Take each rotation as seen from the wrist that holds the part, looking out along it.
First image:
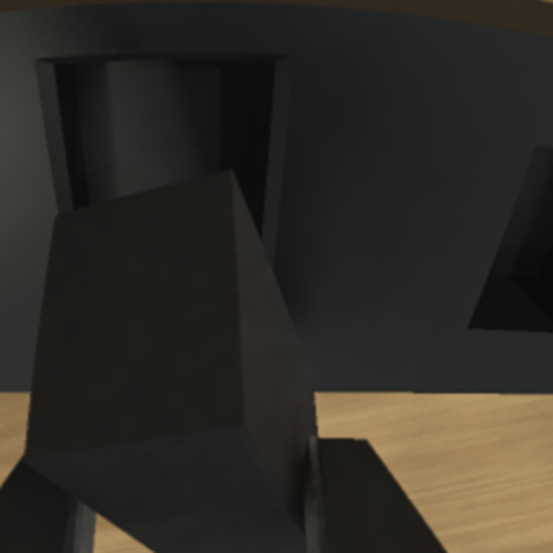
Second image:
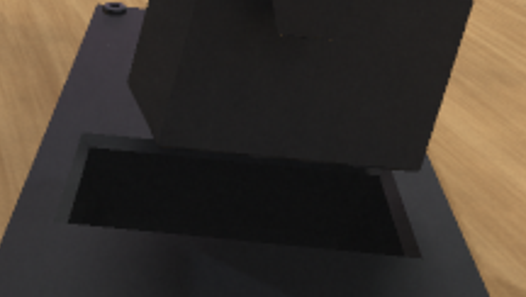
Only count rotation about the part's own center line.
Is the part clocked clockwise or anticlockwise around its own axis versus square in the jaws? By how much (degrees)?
Anticlockwise, 18°
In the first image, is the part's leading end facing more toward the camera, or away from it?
Away
